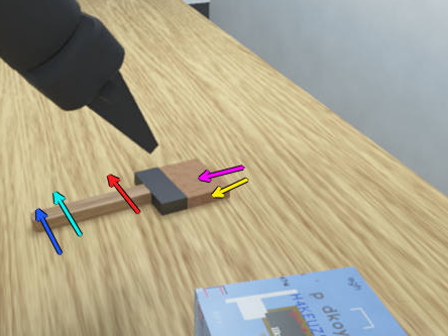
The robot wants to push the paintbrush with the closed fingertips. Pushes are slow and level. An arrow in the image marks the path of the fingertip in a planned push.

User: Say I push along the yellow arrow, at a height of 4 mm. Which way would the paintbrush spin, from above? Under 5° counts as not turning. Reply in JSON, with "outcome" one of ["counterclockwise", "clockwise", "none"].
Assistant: {"outcome": "clockwise"}
